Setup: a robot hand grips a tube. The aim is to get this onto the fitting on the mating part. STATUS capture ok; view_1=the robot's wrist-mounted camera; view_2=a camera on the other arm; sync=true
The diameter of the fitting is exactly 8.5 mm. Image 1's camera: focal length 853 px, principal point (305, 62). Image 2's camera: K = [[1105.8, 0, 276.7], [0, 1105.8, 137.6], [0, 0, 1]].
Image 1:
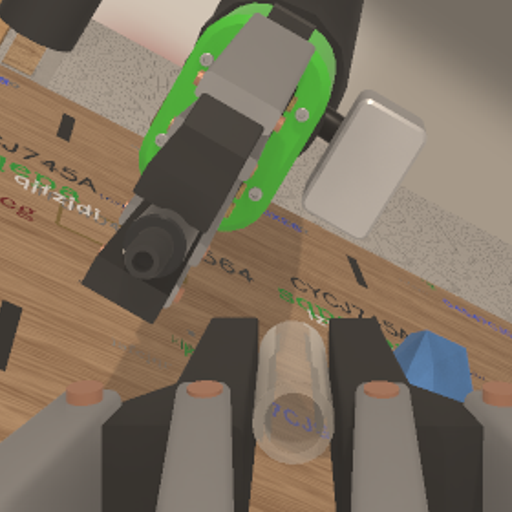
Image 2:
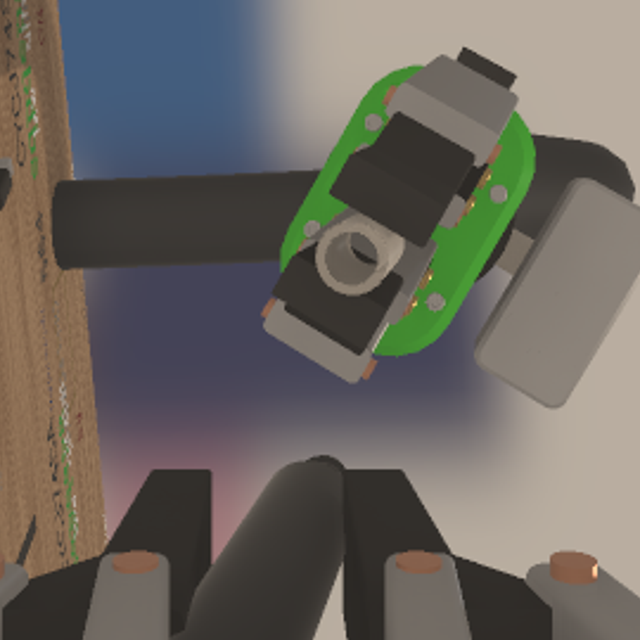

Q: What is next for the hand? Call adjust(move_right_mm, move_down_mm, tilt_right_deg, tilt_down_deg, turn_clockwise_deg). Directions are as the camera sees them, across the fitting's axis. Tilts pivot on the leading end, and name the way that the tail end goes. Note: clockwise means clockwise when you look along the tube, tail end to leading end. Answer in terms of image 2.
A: adjust(-2.4, 32.7, 0, 0, 0)
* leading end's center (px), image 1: (292, 353)
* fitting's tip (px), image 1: (142, 261)
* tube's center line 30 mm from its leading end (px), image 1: (293, 420)
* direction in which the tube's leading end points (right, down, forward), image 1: [-0.02, 0.01, 1.00]
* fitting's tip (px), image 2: (326, 476)
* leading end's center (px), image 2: (351, 258)
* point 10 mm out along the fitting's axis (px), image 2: (335, 458)
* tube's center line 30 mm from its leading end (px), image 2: (372, 241)
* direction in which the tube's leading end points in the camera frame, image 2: [-0.20, 0.00, -0.98]
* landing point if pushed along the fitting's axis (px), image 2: (341, 266)
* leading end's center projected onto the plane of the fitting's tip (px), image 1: (291, 333)

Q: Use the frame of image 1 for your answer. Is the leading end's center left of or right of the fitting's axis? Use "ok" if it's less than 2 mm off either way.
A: right

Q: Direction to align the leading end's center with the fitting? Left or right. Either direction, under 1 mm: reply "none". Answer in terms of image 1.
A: left
